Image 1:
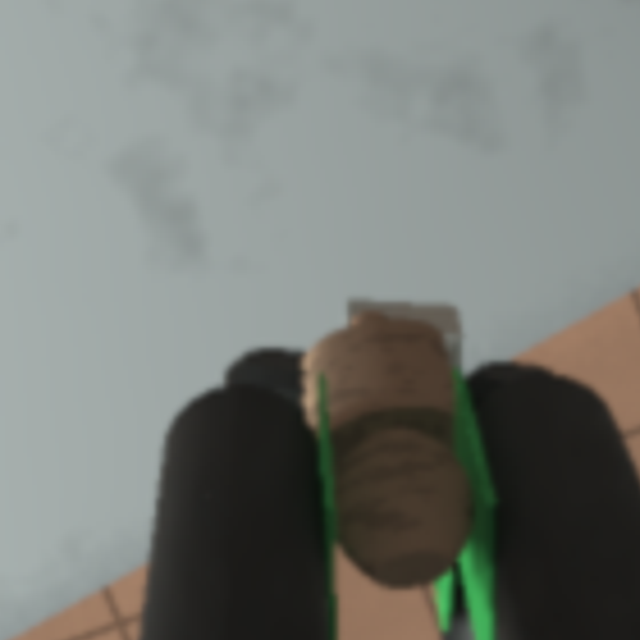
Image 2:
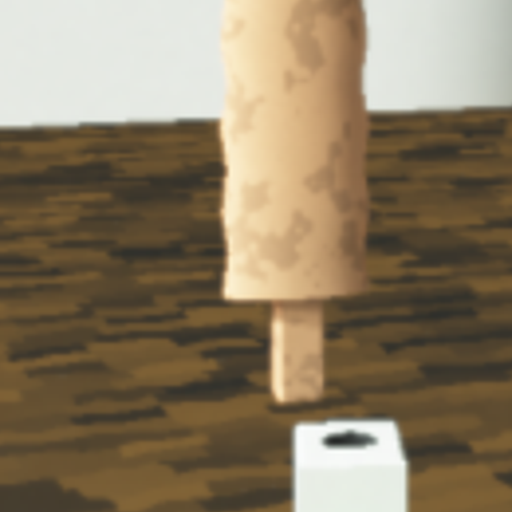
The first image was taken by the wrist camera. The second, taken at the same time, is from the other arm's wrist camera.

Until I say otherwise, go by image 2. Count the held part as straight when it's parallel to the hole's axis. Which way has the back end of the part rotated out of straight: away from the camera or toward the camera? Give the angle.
Away from the camera, 7°

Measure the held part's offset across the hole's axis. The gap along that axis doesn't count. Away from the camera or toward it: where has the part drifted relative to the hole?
Away from it

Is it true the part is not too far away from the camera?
No

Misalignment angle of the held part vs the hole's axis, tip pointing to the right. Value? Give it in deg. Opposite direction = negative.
0
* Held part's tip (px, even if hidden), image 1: [371, 331]
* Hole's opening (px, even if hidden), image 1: [405, 428]
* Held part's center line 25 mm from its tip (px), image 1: [381, 390]
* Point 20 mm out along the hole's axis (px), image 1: [413, 507]
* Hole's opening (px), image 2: [349, 441]
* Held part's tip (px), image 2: [298, 397]
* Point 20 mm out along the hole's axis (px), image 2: [347, 216]
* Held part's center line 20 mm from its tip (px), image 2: [296, 178]
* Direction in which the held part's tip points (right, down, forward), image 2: [0.01, 0.98, 0.21]
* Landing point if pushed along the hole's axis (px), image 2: [298, 401]
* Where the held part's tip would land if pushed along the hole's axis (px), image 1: [370, 330]

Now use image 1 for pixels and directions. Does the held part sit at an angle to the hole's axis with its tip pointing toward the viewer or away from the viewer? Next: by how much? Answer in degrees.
6 degrees away

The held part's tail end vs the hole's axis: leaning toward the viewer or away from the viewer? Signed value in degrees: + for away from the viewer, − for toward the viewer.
-6
